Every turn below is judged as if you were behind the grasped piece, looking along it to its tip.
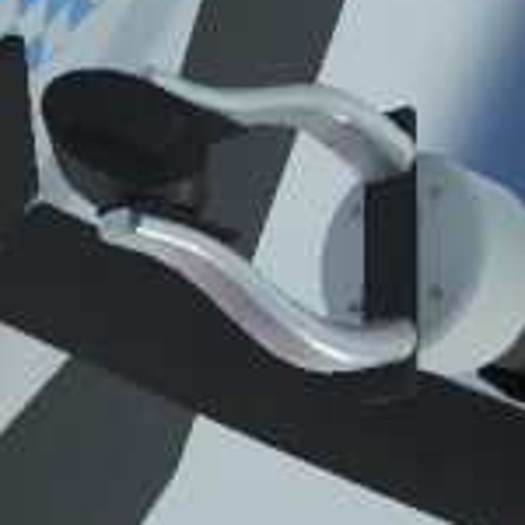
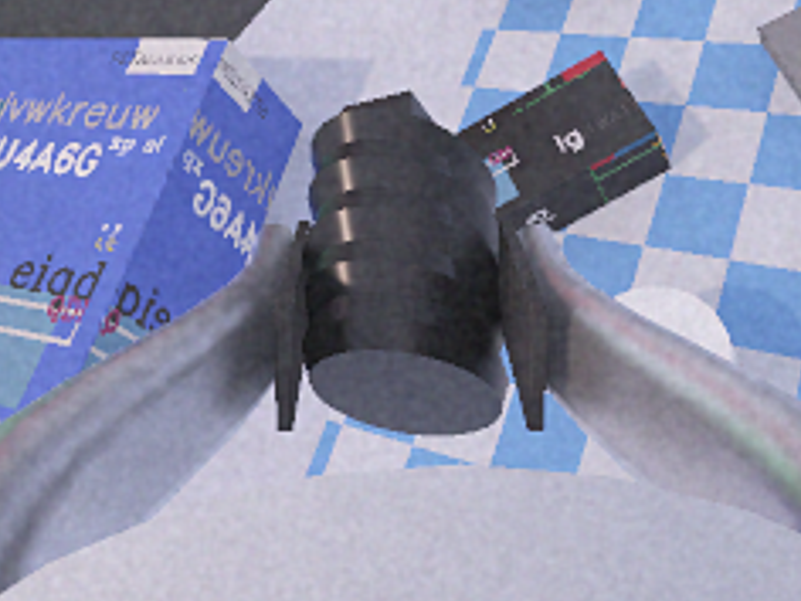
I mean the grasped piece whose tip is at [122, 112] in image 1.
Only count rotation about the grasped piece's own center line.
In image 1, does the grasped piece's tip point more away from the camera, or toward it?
toward
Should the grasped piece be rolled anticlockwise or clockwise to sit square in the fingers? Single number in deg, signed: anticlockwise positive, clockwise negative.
-24
